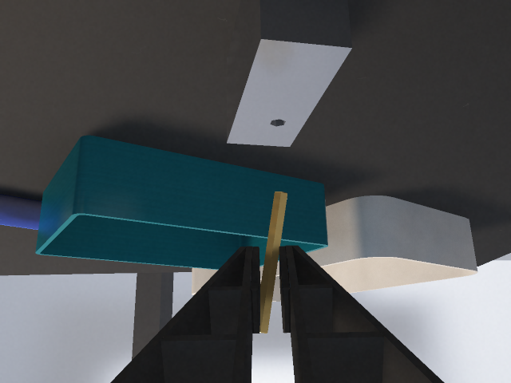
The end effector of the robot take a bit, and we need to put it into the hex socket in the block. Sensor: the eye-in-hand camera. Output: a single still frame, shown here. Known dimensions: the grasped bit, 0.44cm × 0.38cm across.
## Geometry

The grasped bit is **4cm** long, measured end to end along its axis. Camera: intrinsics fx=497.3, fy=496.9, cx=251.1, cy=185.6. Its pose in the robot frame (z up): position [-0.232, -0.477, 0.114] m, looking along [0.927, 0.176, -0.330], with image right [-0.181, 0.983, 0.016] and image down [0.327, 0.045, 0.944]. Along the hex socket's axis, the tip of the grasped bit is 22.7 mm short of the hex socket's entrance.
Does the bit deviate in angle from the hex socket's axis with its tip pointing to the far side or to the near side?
Near side

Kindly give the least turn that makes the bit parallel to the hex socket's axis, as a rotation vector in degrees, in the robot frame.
[-8, -8, 0]

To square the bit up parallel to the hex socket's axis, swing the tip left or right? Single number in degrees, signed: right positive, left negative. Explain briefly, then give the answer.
Tip at [281, 192]
30 mm back along its center line: [266, 296]
If it were straight, that would be at [285, 297]
The difference has a component of 19.3 px left
At about 3.63 px/mm, that's 19.3 / 3.63 = 5.3 mm
Its tail end leans asin(5.3 / 30) = 10° that way, so its tip points right
So: -10

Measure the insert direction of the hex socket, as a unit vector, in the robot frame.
[0.00, 0.00, -1.00]

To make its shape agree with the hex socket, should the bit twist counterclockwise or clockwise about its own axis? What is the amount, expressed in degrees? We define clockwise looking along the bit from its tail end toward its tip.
Hard to tell from this view: probably between 27° clockwise and 4° counterclockwise. A closer look or another angle would help.

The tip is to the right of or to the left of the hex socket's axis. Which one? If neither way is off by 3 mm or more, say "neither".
neither

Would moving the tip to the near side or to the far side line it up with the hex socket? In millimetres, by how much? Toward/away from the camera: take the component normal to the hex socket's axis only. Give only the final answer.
Near side, 0.1 mm
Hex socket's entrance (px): [277, 122]
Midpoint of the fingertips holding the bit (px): [269, 265]
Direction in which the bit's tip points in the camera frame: [0.15, -0.96, 0.22]
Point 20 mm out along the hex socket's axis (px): [280, 184]
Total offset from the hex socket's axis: 0.2 mm
